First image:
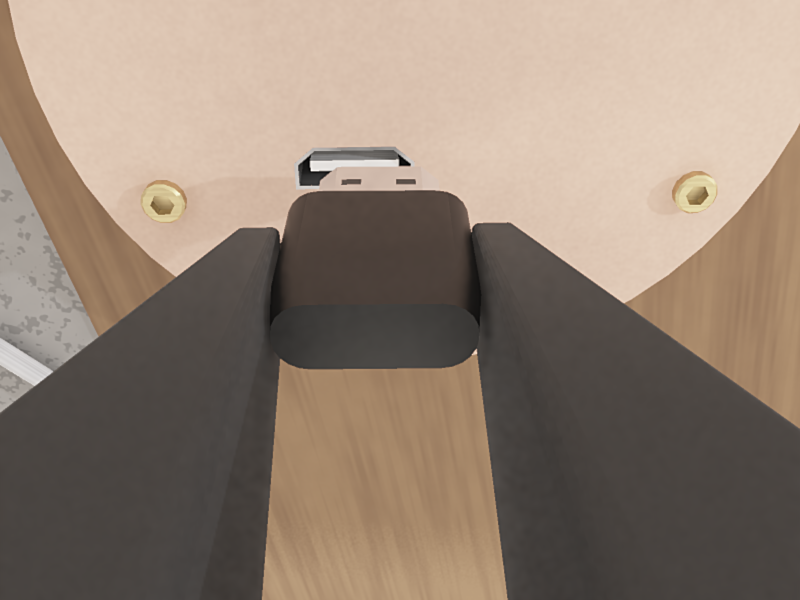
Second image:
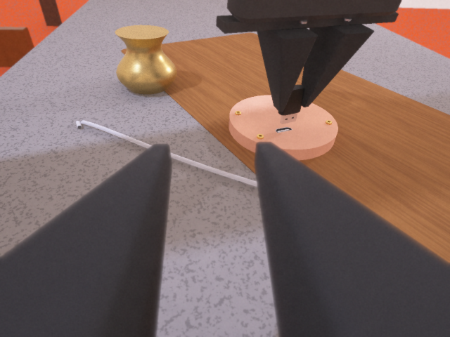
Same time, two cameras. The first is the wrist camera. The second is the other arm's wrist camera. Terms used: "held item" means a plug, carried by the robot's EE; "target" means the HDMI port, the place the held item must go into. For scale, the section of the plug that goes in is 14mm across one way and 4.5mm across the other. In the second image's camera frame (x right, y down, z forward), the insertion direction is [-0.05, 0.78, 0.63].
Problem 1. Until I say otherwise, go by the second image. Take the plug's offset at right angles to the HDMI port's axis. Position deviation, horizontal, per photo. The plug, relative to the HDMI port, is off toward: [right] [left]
Right
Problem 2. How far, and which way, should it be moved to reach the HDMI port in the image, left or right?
1.8 mm left
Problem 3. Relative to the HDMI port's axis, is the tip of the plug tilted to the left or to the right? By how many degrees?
Right, 0.9 deg
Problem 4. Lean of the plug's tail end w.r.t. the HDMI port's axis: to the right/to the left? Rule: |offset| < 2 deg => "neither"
neither
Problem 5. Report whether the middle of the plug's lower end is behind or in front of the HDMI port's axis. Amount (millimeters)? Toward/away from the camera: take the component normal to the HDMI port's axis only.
Behind, 2.7 mm
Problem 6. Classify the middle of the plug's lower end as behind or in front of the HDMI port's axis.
Behind
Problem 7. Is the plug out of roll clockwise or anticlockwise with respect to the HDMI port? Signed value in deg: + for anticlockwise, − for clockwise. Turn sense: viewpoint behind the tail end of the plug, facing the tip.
0.1
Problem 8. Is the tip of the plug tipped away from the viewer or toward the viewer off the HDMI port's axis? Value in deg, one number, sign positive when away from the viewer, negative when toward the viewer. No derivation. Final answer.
1.6
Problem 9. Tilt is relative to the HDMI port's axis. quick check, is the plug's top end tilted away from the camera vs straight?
no
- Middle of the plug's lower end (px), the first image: (379, 182)
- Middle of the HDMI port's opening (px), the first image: (354, 167)
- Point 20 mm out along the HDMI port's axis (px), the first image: (352, 247)
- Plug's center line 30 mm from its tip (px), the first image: (374, 337)
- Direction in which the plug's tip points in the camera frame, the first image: [-0.02, -0.57, 0.82]
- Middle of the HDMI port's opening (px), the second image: (283, 129)
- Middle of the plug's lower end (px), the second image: (287, 121)
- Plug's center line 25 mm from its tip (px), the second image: (292, 93)
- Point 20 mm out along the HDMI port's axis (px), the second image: (287, 108)
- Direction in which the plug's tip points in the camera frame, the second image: [-0.03, 0.76, 0.65]
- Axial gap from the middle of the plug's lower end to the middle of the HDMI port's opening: 6.6 mm
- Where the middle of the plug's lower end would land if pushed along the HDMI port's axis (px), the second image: (285, 128)
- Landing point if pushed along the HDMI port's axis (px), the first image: (378, 160)
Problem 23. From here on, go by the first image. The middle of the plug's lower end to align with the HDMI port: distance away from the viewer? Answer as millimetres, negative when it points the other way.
1.1
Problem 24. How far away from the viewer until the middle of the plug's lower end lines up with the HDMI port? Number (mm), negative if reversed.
1.1
